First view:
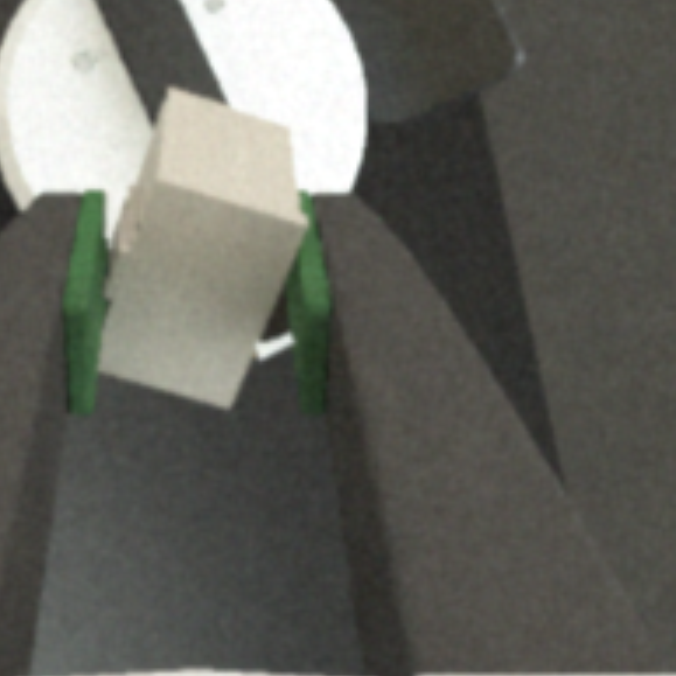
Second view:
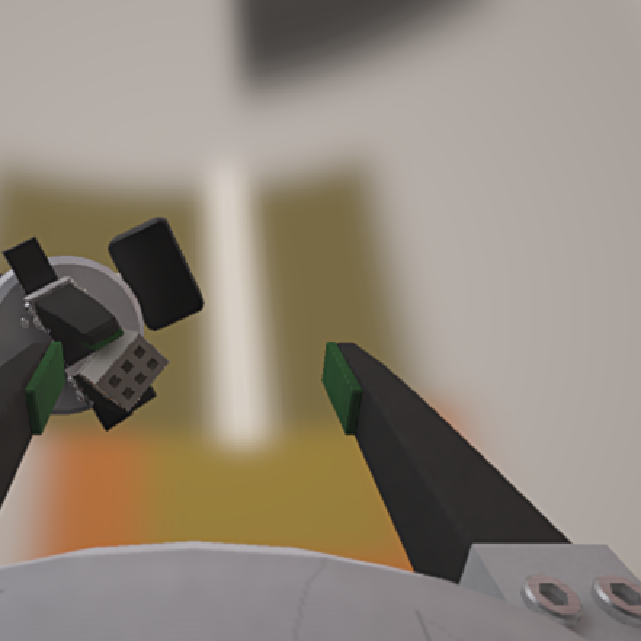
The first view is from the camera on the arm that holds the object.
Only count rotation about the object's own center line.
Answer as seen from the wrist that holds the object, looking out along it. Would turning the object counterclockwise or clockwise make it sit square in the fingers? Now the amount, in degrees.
19° counterclockwise
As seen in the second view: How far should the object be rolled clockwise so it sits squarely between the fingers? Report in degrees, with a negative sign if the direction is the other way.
19
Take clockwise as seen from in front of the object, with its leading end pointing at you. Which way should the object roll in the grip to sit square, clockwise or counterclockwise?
Clockwise
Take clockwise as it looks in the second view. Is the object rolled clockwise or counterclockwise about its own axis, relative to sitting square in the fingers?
Counterclockwise
